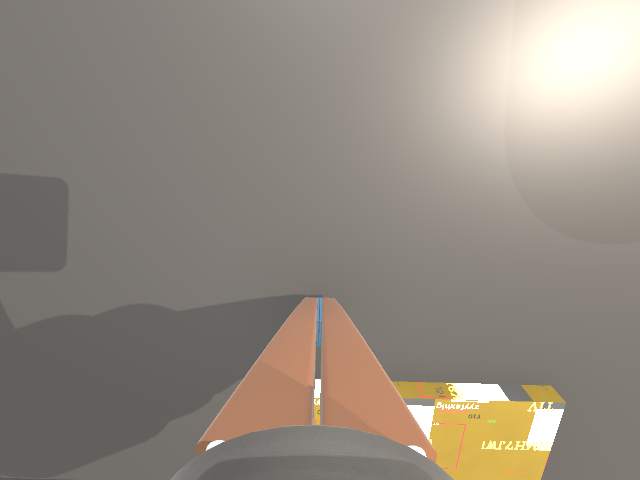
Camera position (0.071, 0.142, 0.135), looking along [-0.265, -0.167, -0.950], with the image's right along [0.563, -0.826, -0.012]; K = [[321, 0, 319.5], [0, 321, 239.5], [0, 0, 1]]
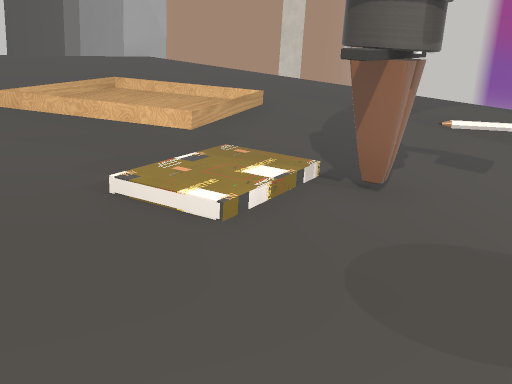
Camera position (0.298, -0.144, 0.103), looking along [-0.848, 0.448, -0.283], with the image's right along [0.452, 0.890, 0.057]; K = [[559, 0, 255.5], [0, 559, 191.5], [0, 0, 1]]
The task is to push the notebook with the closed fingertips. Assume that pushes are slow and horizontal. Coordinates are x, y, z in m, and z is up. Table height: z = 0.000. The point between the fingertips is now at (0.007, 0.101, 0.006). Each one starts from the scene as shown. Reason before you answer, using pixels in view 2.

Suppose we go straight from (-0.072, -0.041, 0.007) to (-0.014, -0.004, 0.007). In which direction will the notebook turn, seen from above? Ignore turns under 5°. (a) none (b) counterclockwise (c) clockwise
Center of mass: (224, 175)
Path: (138, 164) to (221, 182)
Looking along the push, its line passes 0.020 m right of the center of mass.
Pushing on the right turns it counterclockwise.
Answer: b

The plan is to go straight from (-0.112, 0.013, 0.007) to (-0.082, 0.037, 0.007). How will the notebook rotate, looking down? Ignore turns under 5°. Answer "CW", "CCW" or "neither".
Center of mass: (224, 175)
Path: (191, 148) to (234, 155)
Looking along the push, its line passes 0.053 m left of the center of mass.
Pushing on the left turns it clockwise.
Answer: CW
